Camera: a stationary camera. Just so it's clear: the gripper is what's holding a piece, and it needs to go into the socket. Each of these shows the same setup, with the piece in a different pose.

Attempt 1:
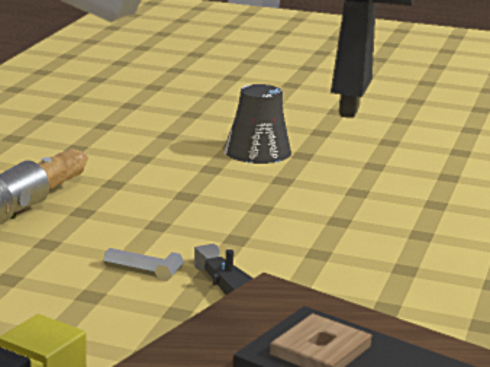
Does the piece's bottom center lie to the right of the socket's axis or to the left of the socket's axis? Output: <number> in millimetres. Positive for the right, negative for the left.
1.1
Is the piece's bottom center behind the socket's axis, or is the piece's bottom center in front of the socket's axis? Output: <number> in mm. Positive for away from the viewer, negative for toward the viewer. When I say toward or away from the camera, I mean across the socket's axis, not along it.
2.2
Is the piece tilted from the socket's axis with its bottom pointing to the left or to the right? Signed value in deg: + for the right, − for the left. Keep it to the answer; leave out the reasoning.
0
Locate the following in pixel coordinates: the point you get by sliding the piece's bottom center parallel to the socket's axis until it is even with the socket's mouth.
(325, 334)
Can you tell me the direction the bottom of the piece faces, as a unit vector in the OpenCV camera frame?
[-0.01, 0.87, 0.49]

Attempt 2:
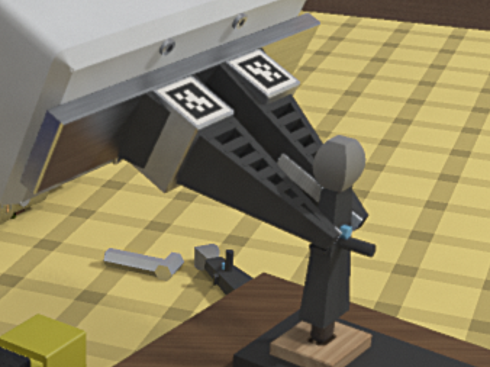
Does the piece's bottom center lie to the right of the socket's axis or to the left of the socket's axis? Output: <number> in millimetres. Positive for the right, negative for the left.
0.0
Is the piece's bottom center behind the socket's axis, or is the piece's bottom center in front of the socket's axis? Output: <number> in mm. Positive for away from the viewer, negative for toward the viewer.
0.0
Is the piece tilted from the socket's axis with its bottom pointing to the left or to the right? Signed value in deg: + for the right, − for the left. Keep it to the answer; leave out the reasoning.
0
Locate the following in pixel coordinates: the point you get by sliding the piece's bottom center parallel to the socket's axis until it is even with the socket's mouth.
(321, 337)
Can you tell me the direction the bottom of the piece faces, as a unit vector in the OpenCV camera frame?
[-0.01, 0.87, 0.49]

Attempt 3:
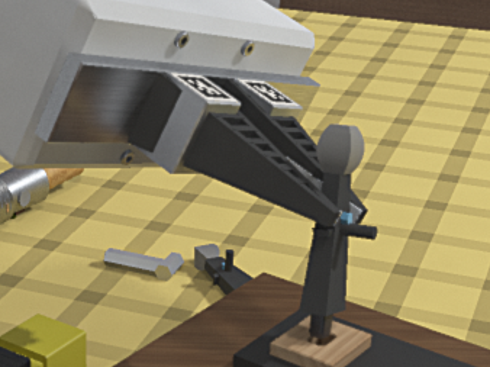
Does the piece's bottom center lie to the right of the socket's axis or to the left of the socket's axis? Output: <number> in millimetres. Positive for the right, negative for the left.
-0.7
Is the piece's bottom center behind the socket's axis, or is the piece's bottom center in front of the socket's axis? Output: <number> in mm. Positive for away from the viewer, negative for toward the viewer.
-1.1
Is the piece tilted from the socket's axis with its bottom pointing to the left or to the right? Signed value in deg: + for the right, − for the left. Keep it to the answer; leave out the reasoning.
-1
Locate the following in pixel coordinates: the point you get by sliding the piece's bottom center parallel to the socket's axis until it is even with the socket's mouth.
(319, 339)
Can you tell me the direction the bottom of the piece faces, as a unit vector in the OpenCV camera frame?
[-0.08, 0.98, 0.20]

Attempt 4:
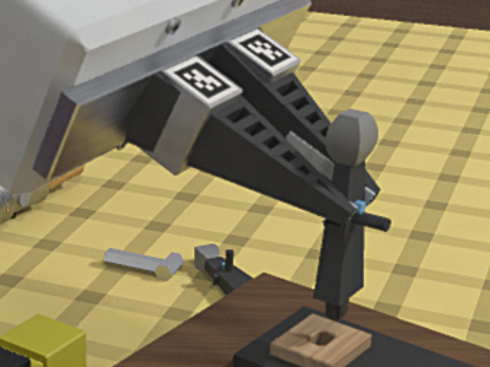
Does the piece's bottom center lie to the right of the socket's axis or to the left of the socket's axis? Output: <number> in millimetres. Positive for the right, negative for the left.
3.5
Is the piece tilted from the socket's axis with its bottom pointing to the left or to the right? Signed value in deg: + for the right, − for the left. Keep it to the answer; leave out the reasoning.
1
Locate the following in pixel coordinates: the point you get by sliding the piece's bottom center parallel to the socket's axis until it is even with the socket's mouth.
(333, 338)
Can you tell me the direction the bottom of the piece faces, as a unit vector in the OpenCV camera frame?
[0.01, 0.88, 0.48]

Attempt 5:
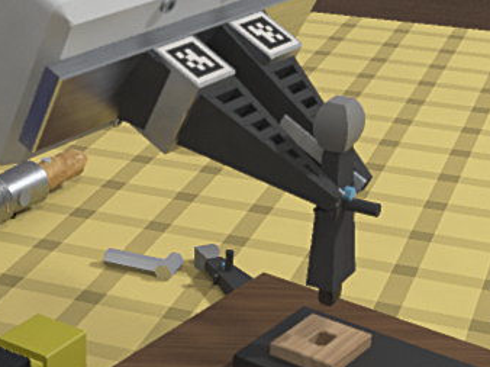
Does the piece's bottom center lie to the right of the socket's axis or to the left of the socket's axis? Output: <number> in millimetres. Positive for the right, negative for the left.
1.1
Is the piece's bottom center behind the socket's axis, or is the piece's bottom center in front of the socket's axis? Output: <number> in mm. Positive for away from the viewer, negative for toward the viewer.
2.0
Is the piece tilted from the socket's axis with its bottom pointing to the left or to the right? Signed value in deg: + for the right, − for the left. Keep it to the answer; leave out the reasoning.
2
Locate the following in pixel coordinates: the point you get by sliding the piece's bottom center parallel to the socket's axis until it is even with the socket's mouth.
(326, 335)
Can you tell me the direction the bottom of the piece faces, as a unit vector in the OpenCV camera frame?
[0.04, 0.86, 0.51]

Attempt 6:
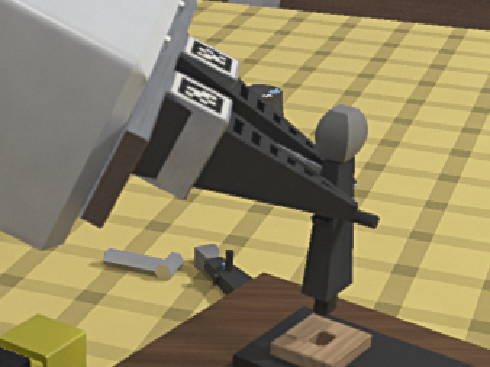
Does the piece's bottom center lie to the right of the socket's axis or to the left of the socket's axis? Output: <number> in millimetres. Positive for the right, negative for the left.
0.1
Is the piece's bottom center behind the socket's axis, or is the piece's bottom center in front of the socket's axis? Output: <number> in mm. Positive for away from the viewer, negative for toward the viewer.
0.0
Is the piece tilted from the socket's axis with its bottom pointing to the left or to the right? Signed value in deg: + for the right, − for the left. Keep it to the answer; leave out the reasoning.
0
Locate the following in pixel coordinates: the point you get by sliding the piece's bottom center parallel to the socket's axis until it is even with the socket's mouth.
(321, 337)
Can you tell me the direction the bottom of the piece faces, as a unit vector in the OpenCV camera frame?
[0.00, 0.87, 0.49]
